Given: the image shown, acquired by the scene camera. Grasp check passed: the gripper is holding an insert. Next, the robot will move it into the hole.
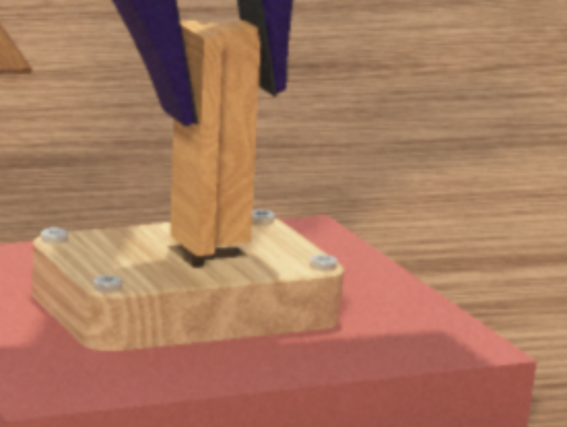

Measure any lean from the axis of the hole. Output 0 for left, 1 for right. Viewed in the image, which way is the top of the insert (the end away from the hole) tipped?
0
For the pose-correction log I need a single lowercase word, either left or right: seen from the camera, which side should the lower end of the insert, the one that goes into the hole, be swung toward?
left
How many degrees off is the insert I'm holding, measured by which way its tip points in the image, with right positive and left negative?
2°
